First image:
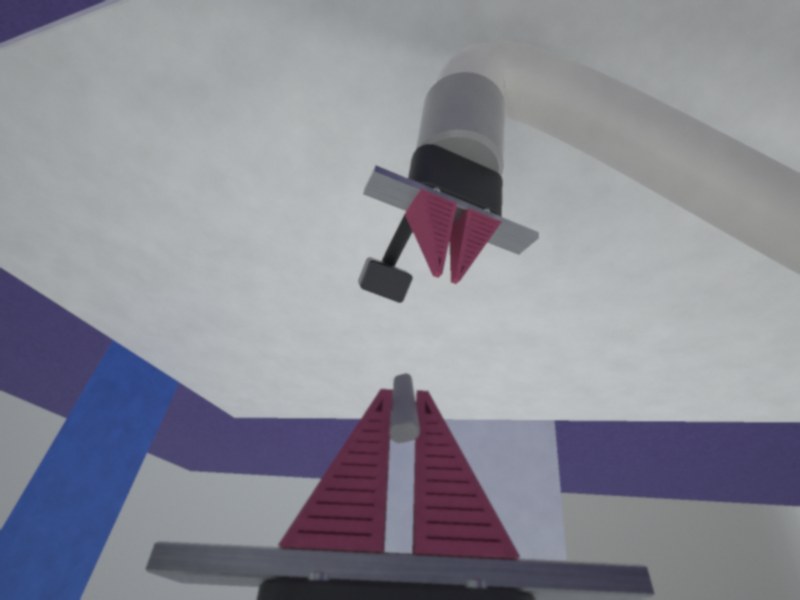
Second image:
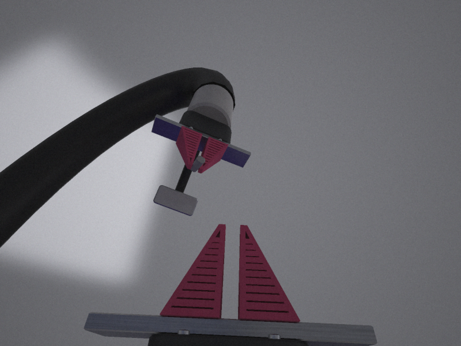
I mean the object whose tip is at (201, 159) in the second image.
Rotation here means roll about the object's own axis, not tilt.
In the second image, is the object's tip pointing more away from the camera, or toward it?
toward
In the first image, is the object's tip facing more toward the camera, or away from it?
away
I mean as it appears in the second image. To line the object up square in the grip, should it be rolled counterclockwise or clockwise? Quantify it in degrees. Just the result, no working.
counterclockwise, 16°
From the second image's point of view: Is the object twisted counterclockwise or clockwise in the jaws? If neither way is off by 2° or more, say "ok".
clockwise
